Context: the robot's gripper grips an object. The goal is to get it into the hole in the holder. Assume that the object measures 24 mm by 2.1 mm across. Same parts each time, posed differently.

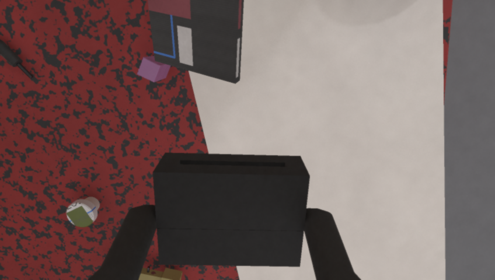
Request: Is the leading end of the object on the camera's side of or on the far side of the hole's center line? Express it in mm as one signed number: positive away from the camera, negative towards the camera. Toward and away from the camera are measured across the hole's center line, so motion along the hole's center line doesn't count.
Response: 14.8
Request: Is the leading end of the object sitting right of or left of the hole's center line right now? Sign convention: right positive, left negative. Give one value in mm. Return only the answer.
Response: -8.7
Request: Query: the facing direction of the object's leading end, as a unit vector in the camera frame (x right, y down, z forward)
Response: [-0.06, 0.81, 0.59]

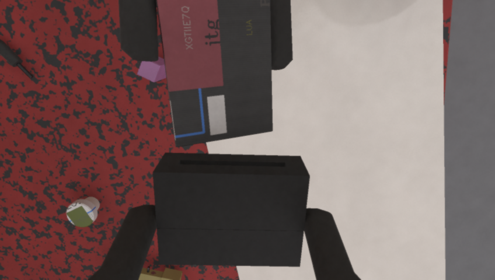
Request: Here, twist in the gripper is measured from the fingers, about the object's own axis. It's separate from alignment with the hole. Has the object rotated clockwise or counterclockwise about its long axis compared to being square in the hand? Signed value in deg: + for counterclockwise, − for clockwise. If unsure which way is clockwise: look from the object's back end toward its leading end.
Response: -5
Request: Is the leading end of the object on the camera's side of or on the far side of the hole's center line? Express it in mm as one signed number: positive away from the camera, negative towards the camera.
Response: 5.7
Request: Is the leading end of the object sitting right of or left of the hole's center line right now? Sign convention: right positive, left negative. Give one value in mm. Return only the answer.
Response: -1.6
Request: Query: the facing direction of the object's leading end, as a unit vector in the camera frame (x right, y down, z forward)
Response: [0.05, 0.94, 0.33]

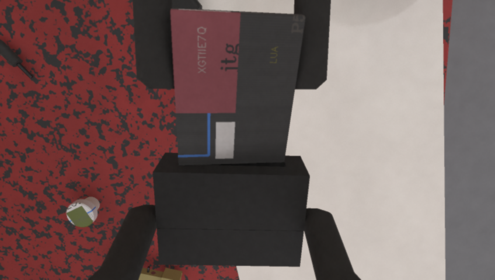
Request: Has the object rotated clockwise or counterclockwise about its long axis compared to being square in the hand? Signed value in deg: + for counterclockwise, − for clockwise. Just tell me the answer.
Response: 0
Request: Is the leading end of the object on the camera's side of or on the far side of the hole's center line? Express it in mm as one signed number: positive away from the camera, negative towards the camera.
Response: 0.1
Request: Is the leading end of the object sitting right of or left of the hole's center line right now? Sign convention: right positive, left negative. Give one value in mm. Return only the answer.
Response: 0.0
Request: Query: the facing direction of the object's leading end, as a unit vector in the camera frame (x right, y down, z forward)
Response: [-0.06, 0.87, 0.49]

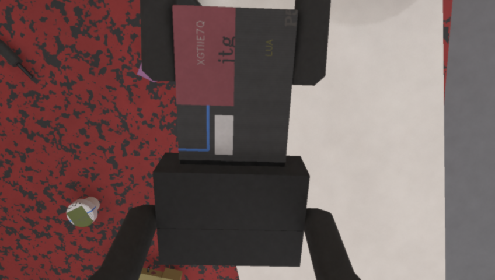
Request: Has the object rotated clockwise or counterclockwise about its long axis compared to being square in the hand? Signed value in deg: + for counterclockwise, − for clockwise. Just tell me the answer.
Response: 0
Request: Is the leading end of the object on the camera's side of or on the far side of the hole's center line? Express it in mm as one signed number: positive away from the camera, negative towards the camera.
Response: 0.0
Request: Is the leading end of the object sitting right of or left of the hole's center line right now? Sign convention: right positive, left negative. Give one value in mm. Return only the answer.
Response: 0.0
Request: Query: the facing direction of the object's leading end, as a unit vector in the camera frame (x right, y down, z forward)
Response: [-0.03, 0.94, 0.33]

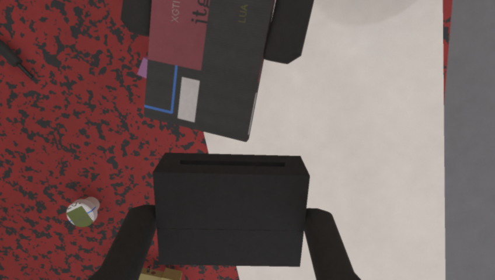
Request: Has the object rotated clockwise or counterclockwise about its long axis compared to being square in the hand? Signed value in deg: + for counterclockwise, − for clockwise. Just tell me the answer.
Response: -1
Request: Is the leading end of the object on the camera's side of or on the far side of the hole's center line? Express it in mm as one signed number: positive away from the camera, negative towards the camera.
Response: 0.8
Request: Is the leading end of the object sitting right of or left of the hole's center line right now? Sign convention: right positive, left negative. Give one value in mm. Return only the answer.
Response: -8.3
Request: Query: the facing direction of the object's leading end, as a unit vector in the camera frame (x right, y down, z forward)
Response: [-0.17, 0.93, 0.32]

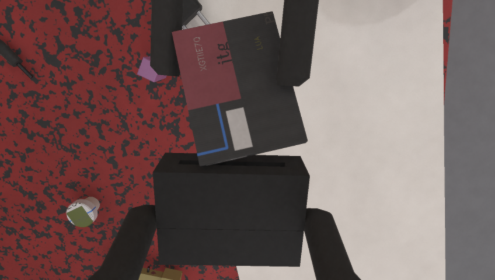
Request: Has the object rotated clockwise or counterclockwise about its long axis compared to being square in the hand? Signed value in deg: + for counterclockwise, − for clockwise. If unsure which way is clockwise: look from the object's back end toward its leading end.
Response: 17
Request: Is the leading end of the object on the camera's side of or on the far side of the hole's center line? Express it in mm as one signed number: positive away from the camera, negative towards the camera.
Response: -2.3
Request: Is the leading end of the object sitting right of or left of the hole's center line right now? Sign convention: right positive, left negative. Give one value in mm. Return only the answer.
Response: 4.8
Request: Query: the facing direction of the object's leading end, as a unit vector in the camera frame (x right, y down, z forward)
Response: [0.23, 0.96, -0.17]

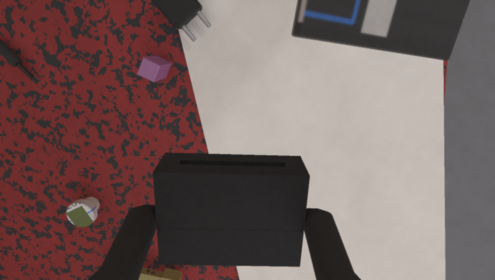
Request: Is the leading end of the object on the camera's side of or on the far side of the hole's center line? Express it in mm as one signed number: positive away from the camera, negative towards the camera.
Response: -21.0
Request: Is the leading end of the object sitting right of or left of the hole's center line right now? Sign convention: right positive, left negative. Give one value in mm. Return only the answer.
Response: 22.1
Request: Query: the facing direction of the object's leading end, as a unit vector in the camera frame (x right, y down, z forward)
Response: [-0.15, 0.93, 0.33]

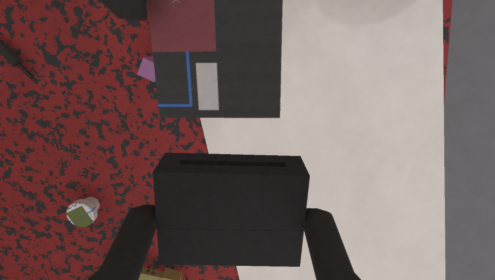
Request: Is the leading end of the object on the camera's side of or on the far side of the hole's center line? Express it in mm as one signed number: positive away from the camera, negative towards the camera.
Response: -4.8
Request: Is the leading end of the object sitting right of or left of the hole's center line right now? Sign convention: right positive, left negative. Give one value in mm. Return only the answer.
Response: -2.8
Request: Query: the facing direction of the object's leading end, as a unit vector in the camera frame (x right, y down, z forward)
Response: [0.01, 0.95, 0.32]
